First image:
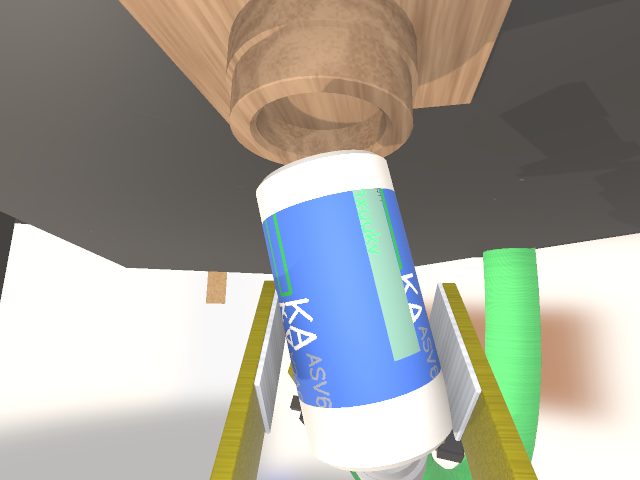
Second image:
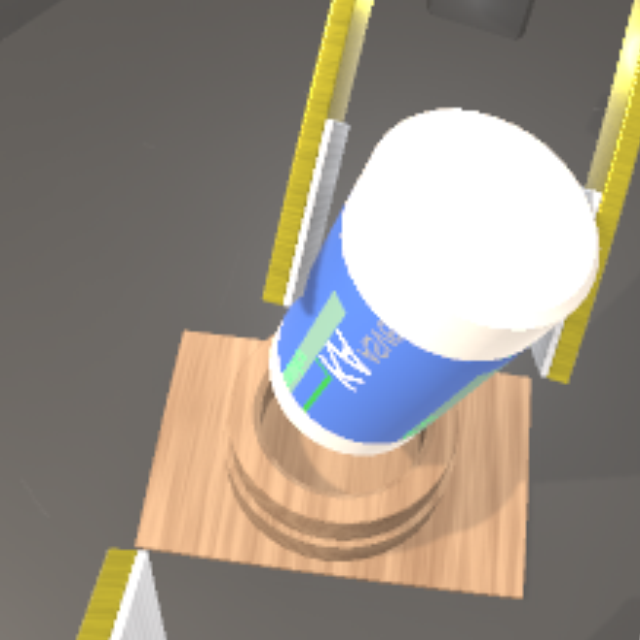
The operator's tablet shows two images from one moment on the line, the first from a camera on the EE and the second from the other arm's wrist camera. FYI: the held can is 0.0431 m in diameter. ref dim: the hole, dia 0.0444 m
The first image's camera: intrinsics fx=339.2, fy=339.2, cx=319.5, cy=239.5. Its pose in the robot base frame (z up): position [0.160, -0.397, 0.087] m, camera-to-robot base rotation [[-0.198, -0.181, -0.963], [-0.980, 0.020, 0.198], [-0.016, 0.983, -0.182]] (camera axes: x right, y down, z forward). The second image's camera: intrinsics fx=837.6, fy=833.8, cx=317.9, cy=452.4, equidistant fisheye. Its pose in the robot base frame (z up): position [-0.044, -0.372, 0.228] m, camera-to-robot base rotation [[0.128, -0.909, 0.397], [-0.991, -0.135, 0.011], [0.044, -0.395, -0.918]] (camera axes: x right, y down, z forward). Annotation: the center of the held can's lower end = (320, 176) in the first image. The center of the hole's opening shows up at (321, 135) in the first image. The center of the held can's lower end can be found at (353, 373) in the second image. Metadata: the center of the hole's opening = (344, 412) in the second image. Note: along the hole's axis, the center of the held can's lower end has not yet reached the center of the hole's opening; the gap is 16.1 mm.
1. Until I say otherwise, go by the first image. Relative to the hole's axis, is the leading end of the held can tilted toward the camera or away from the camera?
toward

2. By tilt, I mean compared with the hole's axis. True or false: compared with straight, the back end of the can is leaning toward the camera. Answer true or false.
false

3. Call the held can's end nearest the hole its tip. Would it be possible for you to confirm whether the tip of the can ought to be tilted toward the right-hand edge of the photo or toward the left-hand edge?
It ought to be tilted toward the right-hand edge.
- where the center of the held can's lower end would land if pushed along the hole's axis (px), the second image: (348, 402)
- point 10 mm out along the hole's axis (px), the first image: (320, 162)

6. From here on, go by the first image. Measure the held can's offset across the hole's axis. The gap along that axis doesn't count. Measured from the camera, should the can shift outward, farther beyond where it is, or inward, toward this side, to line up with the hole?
Outward
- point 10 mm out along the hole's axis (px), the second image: (347, 395)
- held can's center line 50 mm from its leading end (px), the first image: (356, 329)
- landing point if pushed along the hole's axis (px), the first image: (321, 130)

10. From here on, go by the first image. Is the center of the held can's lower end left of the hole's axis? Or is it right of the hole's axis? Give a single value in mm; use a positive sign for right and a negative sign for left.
0.0

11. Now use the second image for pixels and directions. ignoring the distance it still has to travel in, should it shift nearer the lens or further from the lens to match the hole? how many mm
nearer the lens, 3.1 mm

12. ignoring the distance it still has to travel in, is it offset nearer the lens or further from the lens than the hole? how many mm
further from the lens, 3.1 mm
